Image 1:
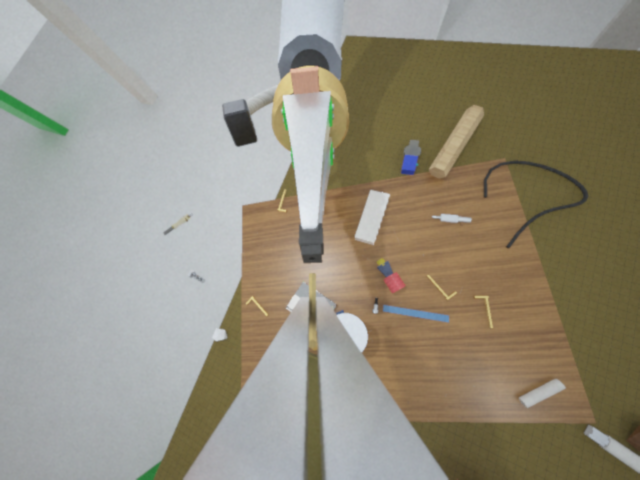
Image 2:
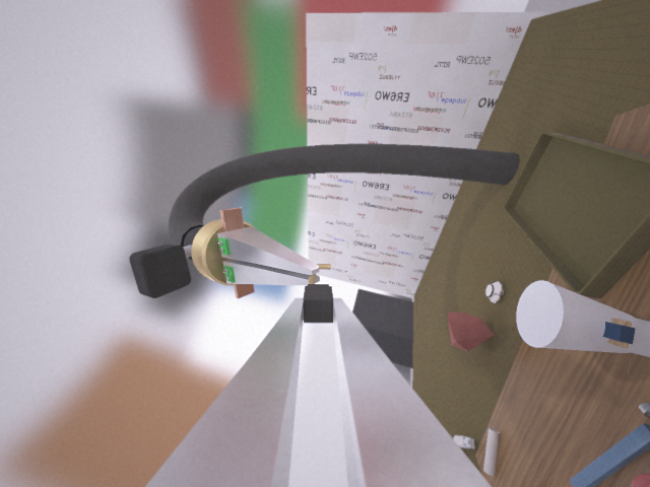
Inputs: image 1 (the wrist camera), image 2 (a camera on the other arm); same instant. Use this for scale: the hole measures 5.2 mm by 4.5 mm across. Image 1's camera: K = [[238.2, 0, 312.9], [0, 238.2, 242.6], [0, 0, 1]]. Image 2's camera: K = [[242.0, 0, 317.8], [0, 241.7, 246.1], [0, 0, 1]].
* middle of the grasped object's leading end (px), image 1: (312, 273)
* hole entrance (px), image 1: (312, 258)
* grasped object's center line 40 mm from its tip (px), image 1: (312, 342)
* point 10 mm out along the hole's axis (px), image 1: (312, 272)
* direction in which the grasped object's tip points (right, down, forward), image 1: [0.00, -0.89, 0.46]
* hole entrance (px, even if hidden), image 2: (318, 292)
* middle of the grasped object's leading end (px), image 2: (310, 285)
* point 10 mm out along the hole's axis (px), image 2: (318, 286)
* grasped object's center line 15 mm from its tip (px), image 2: (312, 277)
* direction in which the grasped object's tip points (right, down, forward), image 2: [-0.06, 0.26, -0.96]
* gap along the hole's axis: 13 mm
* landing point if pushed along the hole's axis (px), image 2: (309, 293)
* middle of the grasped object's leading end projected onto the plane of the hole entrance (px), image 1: (312, 255)
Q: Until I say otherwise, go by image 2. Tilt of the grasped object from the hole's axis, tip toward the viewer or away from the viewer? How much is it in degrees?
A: away, 1°
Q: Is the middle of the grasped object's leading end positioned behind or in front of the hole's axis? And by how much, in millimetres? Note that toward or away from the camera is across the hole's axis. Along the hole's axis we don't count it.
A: behind, 1 mm
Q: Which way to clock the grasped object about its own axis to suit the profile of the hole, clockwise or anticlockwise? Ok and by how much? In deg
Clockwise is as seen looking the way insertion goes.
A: Hard to tell from this view: probably between 14° clockwise and 20° anticlockwise. I'd look again from closer, or from another side.
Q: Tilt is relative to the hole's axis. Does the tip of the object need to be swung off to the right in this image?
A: Yes.
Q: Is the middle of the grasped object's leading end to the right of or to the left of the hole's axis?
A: left
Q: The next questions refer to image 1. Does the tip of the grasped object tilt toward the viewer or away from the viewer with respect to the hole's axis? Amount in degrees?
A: toward, 3°
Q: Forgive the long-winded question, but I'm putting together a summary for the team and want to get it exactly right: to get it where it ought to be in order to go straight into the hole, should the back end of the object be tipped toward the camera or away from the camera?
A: Toward
